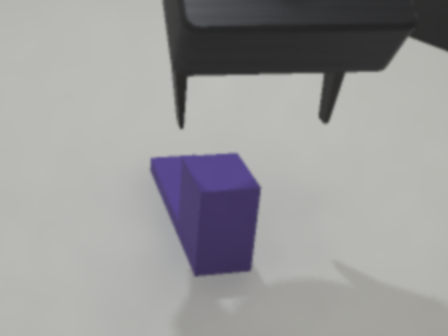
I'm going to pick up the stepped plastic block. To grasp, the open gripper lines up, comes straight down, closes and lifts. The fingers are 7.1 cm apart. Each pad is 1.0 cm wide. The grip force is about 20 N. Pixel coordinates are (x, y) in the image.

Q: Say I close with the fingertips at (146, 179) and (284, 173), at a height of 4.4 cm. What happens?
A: It's held firmly, and lifts cleanly.
